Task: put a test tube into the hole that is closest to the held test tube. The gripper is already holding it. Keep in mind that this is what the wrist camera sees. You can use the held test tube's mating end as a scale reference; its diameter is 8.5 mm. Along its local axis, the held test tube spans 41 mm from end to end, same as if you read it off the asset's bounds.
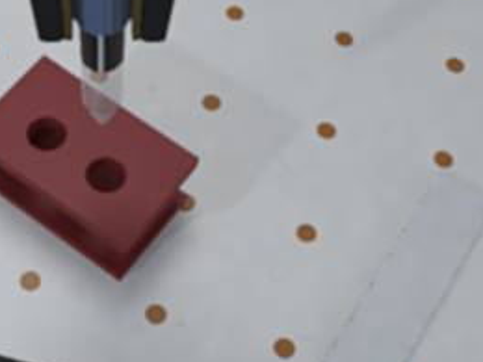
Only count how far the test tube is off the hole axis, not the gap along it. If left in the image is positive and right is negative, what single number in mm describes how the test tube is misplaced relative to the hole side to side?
+1.4 mm
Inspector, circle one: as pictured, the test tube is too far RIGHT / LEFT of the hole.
Left
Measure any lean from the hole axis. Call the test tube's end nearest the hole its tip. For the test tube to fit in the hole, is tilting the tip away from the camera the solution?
No
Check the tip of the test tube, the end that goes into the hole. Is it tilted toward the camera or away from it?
Away from it
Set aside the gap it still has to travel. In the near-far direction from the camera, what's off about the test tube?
It's too near the camera.
